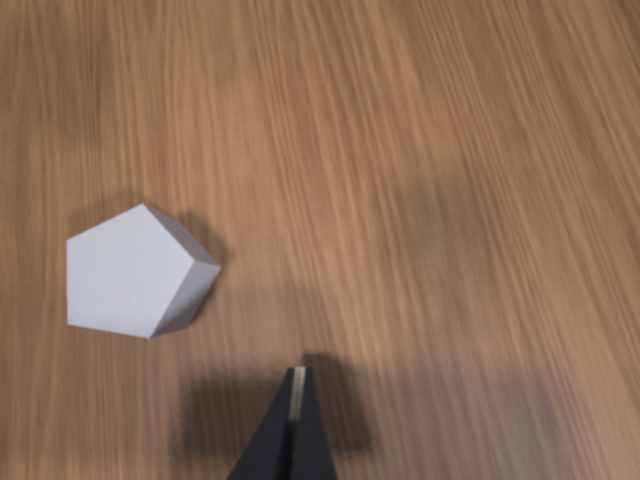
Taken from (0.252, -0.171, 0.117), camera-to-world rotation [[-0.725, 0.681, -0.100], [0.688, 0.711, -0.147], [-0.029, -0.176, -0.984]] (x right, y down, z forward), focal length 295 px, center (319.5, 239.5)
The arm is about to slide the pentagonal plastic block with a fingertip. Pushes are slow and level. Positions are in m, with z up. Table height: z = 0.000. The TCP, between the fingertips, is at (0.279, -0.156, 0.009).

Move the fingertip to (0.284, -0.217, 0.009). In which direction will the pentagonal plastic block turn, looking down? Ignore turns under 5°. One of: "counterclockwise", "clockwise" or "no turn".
counterclockwise

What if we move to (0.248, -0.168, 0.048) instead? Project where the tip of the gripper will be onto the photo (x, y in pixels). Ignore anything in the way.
(349, 290)
